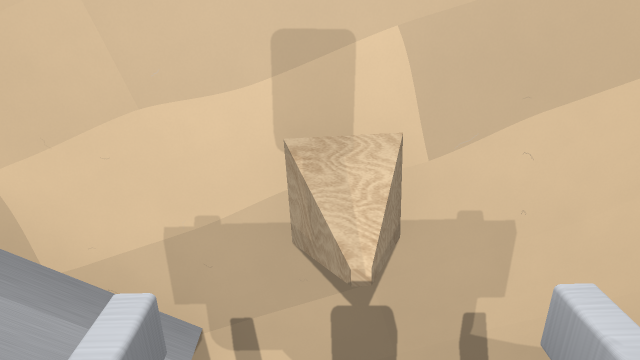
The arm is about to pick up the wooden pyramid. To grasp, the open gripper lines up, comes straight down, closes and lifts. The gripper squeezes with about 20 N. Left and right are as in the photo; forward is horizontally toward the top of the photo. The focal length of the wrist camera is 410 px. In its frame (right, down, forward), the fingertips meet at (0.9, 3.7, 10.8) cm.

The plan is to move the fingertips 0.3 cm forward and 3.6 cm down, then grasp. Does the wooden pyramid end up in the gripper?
Yes

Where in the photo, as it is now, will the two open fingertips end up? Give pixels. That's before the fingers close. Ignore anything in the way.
(196, 242) and (492, 236)

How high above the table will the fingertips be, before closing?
4.4 cm

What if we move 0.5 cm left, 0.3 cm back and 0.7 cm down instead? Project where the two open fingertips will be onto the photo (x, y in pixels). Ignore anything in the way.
(155, 315) and (513, 307)

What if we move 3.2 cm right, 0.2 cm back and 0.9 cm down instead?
(286, 307) and (637, 299)

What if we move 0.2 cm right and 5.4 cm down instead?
(215, 225) and (477, 220)

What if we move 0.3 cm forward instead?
(160, 315) and (547, 306)

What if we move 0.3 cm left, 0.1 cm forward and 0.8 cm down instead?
(160, 302) and (519, 294)

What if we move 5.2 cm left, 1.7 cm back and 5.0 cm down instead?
(76, 271) and (336, 266)
